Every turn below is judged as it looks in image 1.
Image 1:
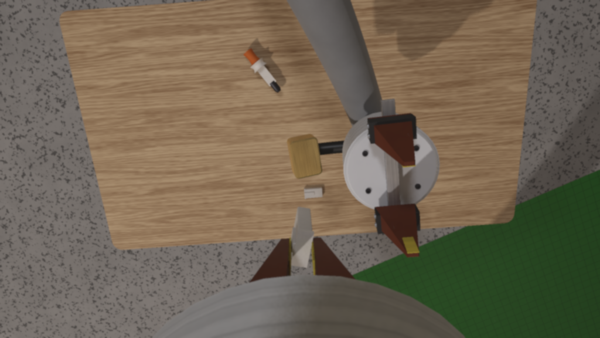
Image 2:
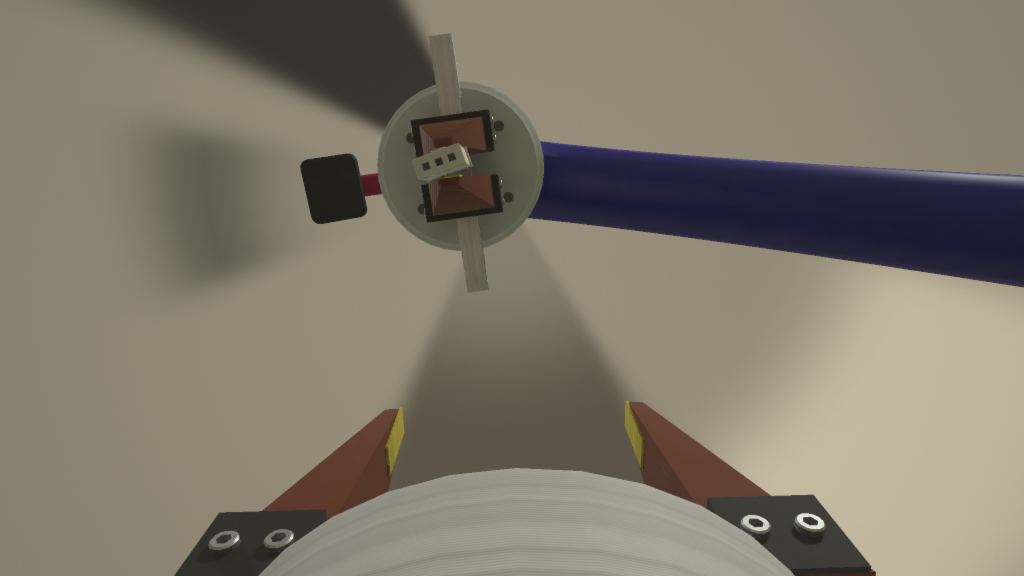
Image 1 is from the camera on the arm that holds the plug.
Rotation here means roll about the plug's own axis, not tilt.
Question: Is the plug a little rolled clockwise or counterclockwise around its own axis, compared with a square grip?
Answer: clockwise
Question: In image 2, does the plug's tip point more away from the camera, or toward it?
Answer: toward
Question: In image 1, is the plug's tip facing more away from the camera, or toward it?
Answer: away
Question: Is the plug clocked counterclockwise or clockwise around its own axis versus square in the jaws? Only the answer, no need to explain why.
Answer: clockwise
